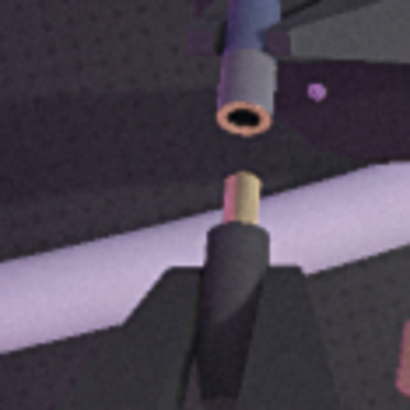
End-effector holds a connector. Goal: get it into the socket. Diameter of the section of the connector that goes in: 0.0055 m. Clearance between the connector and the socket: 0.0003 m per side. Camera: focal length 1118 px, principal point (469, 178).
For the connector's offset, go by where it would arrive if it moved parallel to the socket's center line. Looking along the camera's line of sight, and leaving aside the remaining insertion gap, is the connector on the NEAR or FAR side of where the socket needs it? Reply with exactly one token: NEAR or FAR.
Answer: NEAR
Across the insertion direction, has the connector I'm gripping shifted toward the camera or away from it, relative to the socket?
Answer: It has shifted toward the camera.
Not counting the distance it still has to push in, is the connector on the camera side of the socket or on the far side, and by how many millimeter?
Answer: On the camera side, 5.7 mm.
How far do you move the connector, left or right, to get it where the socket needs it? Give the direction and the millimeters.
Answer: 0.9 mm left
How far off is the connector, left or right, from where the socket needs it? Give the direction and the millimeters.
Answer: 0.9 mm right
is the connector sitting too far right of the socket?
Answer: yes
